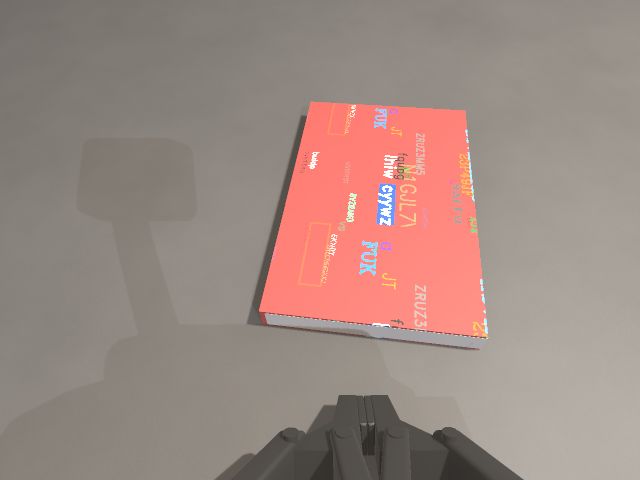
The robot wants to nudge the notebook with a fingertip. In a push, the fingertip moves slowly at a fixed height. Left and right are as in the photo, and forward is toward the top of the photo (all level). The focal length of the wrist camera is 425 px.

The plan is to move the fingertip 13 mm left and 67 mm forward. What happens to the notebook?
It slides, and turns clockwise by about 10° (seen from above).

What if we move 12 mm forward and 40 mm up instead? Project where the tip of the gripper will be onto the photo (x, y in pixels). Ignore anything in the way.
[367, 328]

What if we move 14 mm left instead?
[321, 410]

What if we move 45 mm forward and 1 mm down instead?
[356, 294]

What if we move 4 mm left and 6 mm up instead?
[353, 404]
